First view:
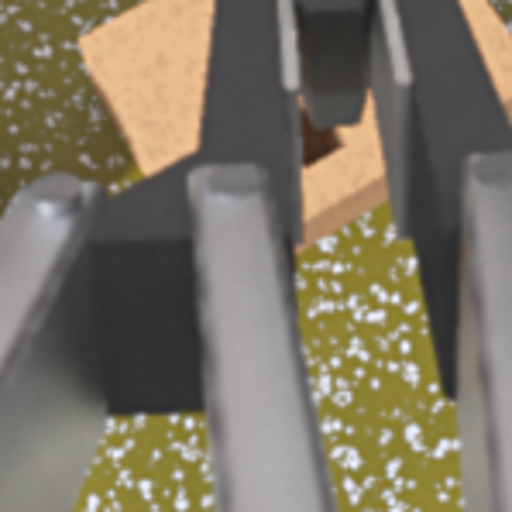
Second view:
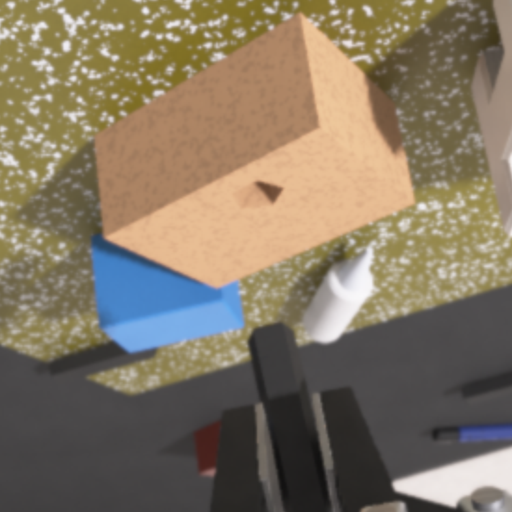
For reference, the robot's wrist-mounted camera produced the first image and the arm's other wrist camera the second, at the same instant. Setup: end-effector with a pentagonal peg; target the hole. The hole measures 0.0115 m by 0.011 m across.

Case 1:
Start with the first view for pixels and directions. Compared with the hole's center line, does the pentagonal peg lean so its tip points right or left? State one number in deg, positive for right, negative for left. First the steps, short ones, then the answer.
Tip at (335, 97)
30 mm back along its center line: (333, 18)
If it were straight, that would be at (352, 23)
The difference has a component of 19.2 px left
At about 8.87 px/mm, that's 19.2 / 8.87 = 2.2 mm
Its back end leans asin(2.2 / 30) = 4° that way, so its tip points right
=> 4

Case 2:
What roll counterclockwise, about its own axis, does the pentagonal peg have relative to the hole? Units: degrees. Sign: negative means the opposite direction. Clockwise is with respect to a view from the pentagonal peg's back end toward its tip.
-29

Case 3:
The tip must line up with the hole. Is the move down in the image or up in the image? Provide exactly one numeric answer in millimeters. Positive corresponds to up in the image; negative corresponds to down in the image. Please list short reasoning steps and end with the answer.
Tip at (335, 97), hole at (309, 130)
Gap along the axis ≈ 33.3 mm
Pushed straight in, it lands at (321, 158)
Its miss has a component of 28.1 px down in the image
Scale that way ≈ 6.4 px/mm
Offset = 28.1 / 6.4 = 4.4 mm
=> 4.4

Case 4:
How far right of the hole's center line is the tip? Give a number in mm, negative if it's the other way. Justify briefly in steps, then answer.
Tip at (335, 97), hole at (309, 130)
Gap along the axis ≈ 33.3 mm
Pushed straight in, it lands at (321, 158)
Its miss has a component of 11.4 px right
Scale that way ≈ 6.57 px/mm
Offset = 11.4 / 6.57 = 1.7 mm
=> 1.7
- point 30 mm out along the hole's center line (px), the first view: (320, 72)
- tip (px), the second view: (269, 330)
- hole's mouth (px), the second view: (257, 195)
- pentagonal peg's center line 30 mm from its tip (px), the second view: (300, 472)
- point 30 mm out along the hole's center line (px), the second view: (276, 322)
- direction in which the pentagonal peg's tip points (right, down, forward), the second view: [-0.20, -0.95, 0.26]
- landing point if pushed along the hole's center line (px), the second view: (248, 186)
